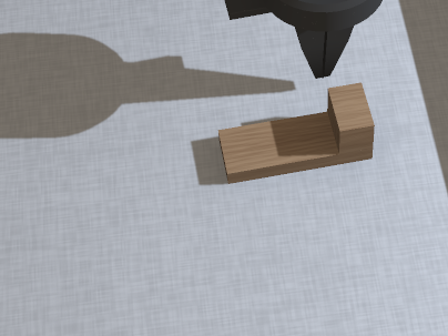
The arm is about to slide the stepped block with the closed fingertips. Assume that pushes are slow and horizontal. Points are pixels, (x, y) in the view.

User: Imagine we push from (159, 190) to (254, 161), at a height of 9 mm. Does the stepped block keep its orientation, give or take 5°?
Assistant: Yes.
